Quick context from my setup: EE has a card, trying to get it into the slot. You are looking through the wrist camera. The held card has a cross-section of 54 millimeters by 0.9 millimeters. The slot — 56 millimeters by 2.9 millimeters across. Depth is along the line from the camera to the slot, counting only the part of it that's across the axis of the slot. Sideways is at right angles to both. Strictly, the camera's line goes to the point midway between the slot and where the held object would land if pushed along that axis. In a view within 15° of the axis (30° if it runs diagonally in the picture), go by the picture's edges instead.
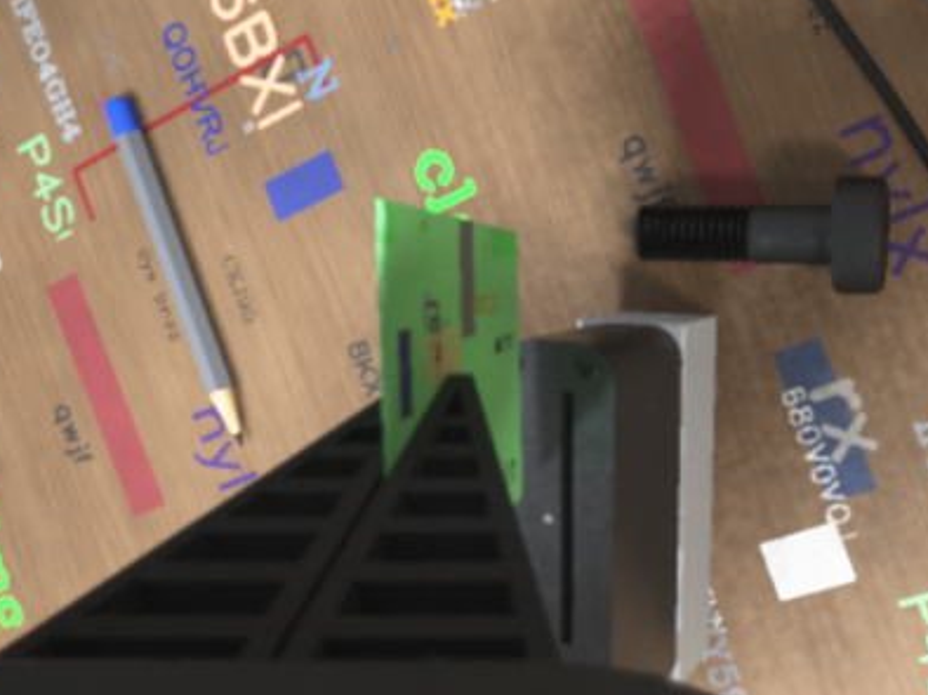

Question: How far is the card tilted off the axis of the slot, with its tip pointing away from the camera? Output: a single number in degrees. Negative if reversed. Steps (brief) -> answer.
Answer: If it were straight, the card would be seen about 27° from end-on
It's seen about 11° from end-on
Its rear end leans 27 - 11 = 16° nearer to the camera, so its tip points further from the camera
Answer: 16
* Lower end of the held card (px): (517, 365)
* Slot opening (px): (567, 520)
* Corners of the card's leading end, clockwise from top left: (513, 238), (517, 238), (521, 488), (517, 488)
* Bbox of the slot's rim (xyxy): [560, 391, 573, 645]
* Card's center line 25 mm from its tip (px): (493, 378)
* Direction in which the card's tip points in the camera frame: [0.00, -0.10, 0.99]
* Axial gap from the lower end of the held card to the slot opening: 8.6 mm
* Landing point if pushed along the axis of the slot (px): (535, 360)
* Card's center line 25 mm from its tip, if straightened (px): (454, 381)
